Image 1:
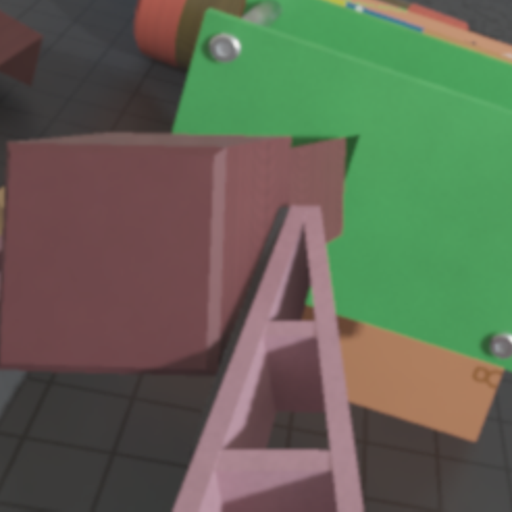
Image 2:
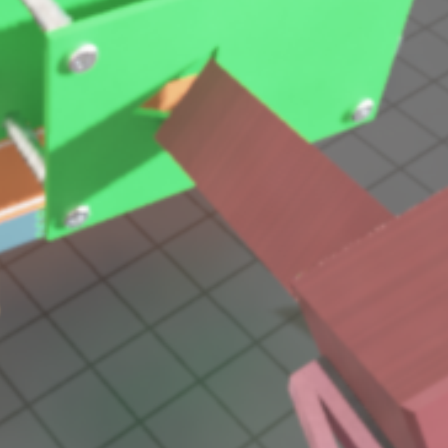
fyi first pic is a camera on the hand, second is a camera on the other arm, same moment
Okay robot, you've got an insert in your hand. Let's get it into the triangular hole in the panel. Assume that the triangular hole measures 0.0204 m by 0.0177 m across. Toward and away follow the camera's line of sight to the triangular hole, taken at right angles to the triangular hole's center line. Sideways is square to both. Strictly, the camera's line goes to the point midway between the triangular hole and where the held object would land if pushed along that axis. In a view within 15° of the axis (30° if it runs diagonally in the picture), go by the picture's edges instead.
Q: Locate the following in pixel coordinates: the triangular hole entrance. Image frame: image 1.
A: (316, 170)
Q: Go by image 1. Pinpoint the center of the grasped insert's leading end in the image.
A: (316, 184)
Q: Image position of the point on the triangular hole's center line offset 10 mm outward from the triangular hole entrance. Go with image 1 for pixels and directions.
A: (303, 191)
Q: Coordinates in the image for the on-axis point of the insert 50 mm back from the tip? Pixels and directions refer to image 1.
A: (224, 217)
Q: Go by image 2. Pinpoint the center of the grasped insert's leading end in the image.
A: (202, 108)
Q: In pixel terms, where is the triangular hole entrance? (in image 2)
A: (186, 94)
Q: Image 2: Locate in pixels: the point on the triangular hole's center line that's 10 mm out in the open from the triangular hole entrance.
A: (214, 127)
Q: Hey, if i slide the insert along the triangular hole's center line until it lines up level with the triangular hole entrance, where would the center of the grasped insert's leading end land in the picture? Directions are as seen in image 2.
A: (191, 95)
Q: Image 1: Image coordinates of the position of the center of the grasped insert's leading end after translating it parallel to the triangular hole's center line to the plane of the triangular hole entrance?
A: (321, 177)
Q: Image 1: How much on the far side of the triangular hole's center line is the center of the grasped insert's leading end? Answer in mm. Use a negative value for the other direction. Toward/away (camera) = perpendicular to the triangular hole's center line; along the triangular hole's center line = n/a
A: +0.6
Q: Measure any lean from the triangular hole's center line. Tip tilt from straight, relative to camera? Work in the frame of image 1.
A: 15° away from the camera.
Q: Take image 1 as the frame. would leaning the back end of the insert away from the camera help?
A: yes
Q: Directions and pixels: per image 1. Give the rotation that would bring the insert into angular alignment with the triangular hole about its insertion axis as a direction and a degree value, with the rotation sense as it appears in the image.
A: clockwise 19 deg
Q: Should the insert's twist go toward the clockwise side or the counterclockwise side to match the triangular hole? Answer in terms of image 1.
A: clockwise
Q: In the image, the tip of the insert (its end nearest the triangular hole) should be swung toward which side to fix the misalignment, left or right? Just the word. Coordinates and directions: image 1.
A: left
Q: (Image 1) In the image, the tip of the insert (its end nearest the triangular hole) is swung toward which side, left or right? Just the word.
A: right
